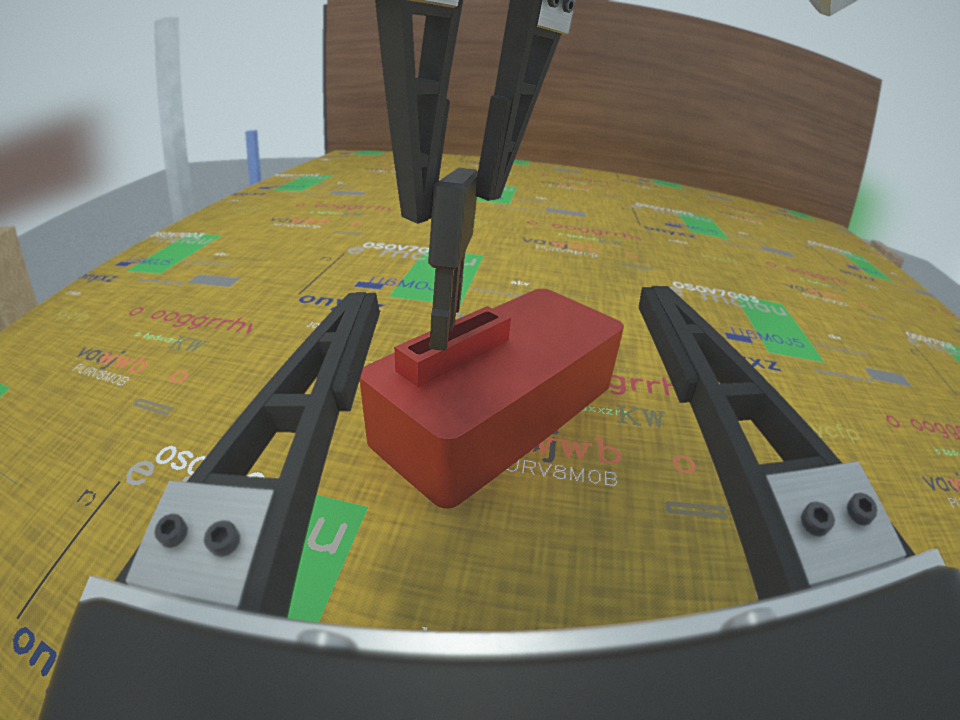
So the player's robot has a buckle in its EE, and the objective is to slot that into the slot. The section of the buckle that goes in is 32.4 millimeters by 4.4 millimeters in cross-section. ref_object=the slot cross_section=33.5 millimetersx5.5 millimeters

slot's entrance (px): [455, 331]
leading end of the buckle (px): [445, 327]
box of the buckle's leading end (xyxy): [429, 307, 459, 351]
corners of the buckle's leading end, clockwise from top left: [446, 307], [459, 309], [445, 351], [429, 349]
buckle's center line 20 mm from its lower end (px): [451, 259]
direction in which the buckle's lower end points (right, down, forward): [-0.11, 0.88, 0.47]
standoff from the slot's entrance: 4 mm
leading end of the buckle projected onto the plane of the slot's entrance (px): [445, 339]
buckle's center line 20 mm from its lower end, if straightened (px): [447, 262]
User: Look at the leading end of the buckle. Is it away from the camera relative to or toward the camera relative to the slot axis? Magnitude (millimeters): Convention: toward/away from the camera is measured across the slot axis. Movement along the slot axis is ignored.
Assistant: toward, 5 mm
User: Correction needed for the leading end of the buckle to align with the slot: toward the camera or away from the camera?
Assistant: away
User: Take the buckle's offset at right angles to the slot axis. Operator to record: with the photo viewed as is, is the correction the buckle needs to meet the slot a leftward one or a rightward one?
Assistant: Rightward
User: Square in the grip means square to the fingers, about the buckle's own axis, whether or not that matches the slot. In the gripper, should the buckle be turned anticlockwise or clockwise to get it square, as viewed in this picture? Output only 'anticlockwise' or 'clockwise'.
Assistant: clockwise
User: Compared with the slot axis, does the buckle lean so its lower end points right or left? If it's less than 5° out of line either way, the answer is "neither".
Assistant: neither
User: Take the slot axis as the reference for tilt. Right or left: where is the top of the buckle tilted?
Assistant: right
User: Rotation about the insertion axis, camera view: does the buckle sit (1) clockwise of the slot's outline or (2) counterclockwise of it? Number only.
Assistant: 2
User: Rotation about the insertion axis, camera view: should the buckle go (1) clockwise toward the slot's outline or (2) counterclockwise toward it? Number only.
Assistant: 1
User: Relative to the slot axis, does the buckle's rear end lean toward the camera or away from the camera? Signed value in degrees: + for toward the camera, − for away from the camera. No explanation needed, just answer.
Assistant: -5
